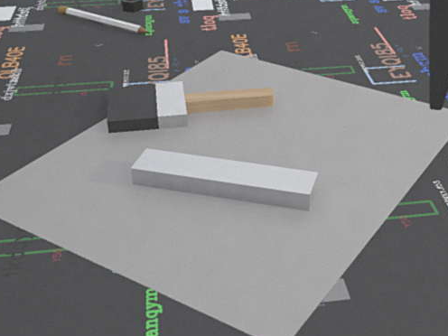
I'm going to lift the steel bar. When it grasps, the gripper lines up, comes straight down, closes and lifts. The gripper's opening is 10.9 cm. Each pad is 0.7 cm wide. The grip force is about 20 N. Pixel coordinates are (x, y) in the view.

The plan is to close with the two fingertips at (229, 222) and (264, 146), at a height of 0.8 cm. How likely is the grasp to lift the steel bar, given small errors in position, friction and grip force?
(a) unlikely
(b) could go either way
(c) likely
c
